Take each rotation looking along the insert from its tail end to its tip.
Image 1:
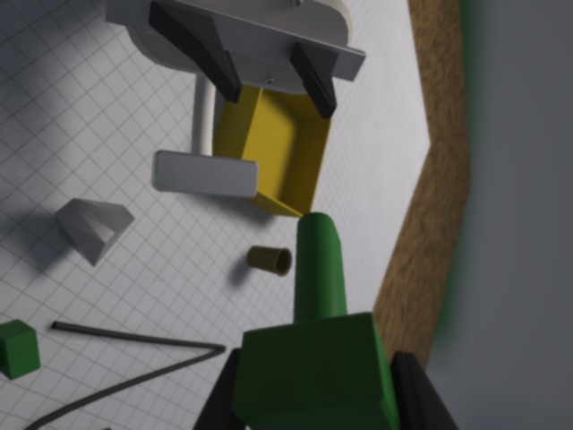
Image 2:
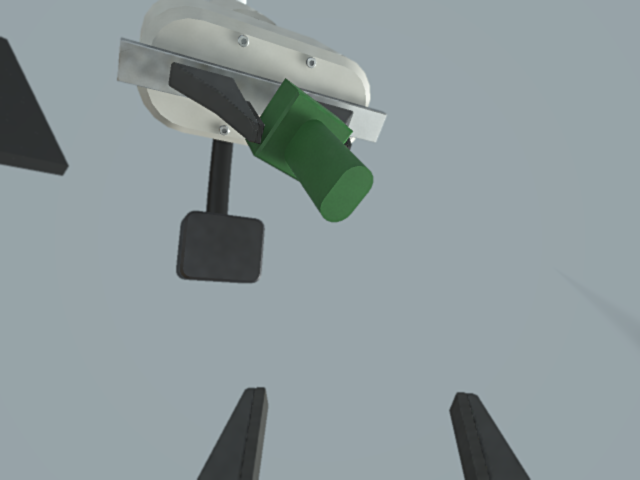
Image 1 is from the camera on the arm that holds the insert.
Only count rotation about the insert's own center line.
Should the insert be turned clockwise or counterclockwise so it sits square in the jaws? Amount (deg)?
clockwise, 19°
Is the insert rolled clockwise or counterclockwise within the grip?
counterclockwise
